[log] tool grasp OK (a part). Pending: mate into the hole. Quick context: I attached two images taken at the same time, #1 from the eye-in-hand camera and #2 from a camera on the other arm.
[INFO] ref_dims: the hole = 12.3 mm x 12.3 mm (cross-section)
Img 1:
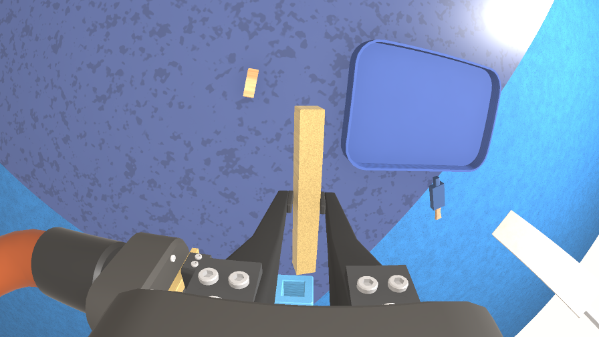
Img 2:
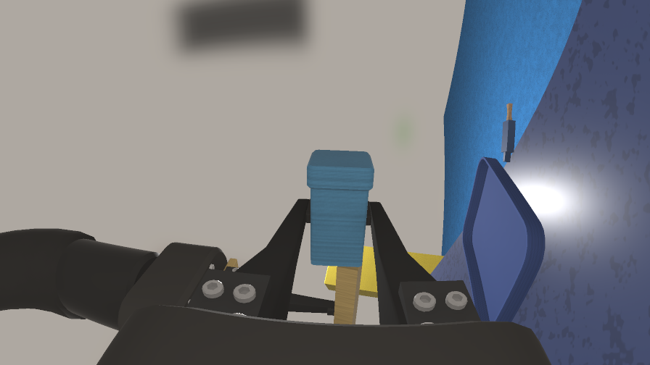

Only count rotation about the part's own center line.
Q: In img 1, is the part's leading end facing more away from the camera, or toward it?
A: away
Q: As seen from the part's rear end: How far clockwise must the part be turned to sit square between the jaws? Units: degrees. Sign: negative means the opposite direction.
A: 16.0
